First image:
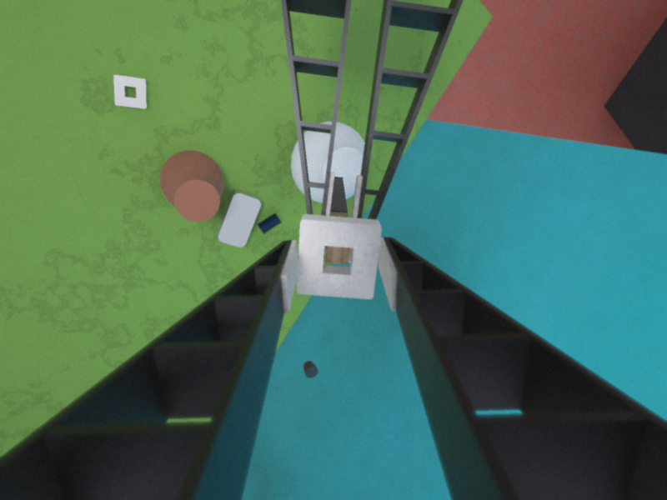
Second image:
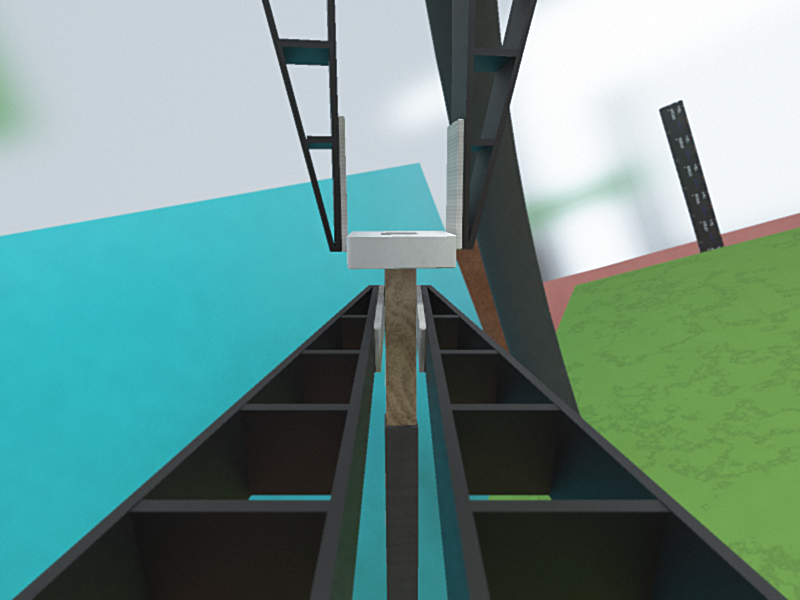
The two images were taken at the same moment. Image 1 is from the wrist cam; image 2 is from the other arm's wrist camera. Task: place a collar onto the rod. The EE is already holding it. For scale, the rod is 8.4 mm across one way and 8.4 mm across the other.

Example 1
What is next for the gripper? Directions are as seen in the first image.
It's lined up and straight, so guide it straight on.
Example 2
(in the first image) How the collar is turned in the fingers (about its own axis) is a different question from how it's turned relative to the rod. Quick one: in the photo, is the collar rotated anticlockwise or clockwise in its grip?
It's rotated clockwise in its grip.
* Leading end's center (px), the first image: (337, 253)
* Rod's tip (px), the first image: (337, 252)
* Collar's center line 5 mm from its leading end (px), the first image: (337, 257)
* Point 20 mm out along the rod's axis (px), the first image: (338, 273)
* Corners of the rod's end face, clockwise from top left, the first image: (326, 240), (350, 242), (348, 264), (325, 262)
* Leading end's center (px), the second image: (399, 262)
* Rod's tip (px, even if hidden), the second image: (399, 263)
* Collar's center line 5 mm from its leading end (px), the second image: (399, 244)
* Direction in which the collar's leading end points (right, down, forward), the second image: [0.01, 0.98, 0.19]
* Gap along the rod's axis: 0.2 mm
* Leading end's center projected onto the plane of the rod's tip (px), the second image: (399, 263)
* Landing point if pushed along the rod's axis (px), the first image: (337, 253)
